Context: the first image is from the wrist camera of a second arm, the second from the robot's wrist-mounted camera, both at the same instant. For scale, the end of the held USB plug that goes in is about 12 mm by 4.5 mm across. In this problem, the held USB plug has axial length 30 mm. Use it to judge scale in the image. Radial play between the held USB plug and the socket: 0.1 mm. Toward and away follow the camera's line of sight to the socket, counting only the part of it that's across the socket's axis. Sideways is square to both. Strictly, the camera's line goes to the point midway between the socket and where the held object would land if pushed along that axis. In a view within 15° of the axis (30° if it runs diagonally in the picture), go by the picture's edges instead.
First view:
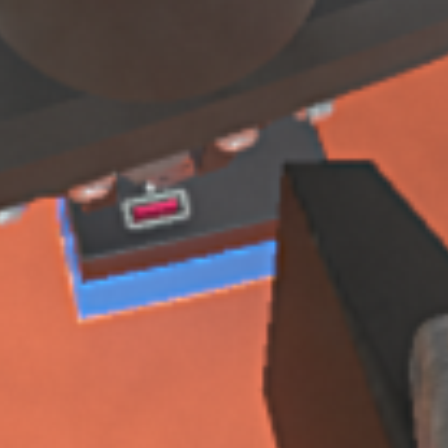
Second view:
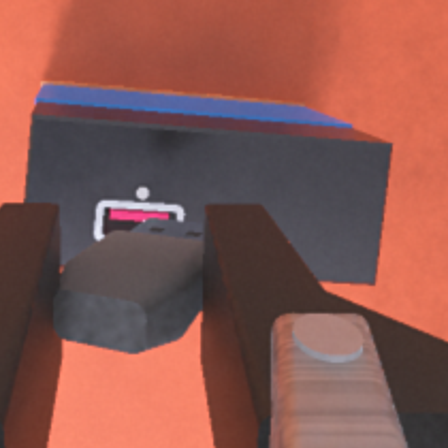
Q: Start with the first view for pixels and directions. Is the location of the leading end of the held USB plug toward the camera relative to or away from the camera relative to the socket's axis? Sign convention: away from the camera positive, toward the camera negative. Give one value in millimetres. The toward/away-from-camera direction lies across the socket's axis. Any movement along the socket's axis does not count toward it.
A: 4.6
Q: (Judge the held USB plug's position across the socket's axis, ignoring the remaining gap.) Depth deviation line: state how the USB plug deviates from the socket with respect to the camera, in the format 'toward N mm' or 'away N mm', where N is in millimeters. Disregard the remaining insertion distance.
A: away 4.6 mm
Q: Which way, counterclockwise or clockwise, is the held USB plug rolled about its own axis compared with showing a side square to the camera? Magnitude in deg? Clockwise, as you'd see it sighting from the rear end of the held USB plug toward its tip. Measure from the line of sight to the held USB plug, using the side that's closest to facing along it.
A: 31° clockwise
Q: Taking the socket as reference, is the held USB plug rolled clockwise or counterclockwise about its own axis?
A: counterclockwise
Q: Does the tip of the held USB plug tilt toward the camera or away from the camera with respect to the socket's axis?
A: away
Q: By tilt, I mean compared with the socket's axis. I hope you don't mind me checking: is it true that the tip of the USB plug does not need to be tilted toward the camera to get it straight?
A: No
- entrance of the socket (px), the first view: (156, 209)
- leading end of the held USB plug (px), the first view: (181, 170)
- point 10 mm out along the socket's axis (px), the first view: (159, 191)
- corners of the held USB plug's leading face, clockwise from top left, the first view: (154, 174), (202, 148), (209, 166), (161, 191)
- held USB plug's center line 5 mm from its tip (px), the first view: (173, 164)
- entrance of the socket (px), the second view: (139, 223)
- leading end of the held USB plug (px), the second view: (187, 236)
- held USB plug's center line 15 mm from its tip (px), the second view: (150, 271)
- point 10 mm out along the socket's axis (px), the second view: (146, 244)
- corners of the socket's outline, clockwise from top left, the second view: (103, 206), (177, 211), (174, 239), (101, 235)
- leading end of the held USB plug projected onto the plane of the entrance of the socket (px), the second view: (173, 209)
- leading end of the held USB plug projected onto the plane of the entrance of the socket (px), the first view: (177, 193)
